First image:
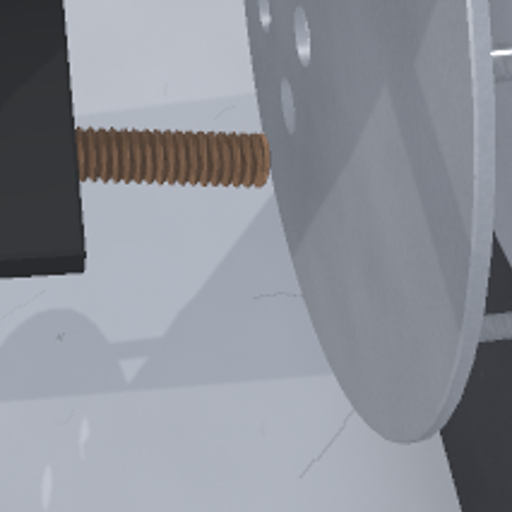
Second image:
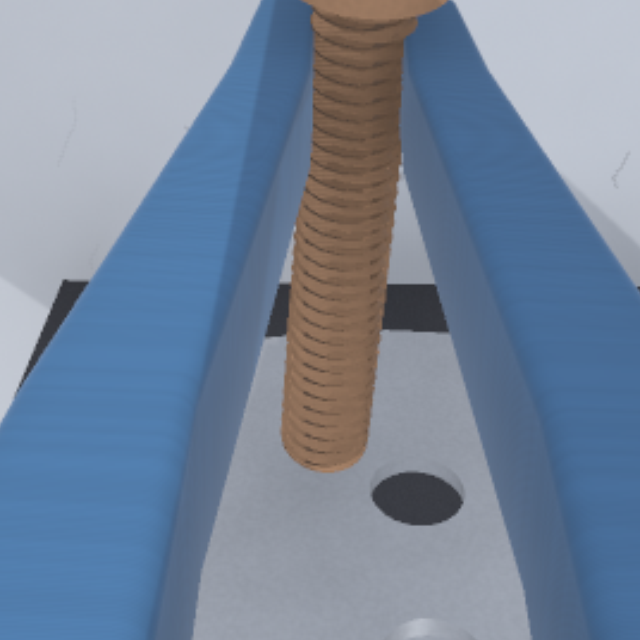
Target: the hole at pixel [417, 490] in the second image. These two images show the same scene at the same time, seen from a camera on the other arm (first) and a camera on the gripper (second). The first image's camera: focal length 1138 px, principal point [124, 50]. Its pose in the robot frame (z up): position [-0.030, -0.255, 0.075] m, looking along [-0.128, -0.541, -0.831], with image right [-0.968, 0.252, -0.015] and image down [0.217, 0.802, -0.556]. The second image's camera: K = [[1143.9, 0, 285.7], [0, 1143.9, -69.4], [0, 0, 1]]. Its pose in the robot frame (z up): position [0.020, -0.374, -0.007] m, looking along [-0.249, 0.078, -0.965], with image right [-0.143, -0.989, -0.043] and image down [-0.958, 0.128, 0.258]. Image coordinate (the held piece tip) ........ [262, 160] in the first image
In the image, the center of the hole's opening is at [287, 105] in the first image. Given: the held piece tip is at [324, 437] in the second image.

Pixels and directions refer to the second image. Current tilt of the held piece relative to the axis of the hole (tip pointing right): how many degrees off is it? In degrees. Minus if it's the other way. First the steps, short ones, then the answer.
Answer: Tip at [324, 437]
50 mm back along its center line: [353, 126]
If it were straight, that would be at [321, 89]
The difference has a component of 33.8 px right
At about 8.44 px/mm, that's 33.8 / 8.44 = 4.0 mm
Its rear end leans asin(4.0 / 50) = 5° that way, so its tip points left
=> -5

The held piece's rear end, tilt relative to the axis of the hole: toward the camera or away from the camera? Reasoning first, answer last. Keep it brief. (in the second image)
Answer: Tip at [324, 437]
50 mm back along its center line: [353, 126]
If it were straight, that would be at [321, 89]
The difference has a component of 29.5 px toward the camera
At about 3.44 px/mm, that's 29.5 / 3.44 = 8.6 mm
Its rear end leans asin(8.6 / 50) = 10° that way, so its tip points away from the camera
=> toward

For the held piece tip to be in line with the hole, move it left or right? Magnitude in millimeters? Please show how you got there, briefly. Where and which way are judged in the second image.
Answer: Tip at [324, 437], hole at [417, 490]
Gap along the axis ≈ 7.9 mm
Pushed straight in, it lands at [324, 487]
Its miss has a component of 92.7 px left
Scale that way ≈ 7.43 px/mm
Offset = 92.7 / 7.43 = 12.5 mm
=> right, 12.5 mm
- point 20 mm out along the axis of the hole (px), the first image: [196, 116]
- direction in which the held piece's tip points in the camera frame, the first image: [0.99, 0.05, 0.16]
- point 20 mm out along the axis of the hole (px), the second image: [419, 361]
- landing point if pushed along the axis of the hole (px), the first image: [299, 156]

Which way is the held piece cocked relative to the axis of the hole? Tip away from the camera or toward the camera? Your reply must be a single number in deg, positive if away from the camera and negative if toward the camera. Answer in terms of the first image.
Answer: 7

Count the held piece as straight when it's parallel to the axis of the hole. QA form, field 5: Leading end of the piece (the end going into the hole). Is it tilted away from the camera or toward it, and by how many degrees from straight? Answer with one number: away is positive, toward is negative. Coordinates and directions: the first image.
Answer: 7°

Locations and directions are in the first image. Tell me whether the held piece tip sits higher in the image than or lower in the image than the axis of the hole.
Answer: lower
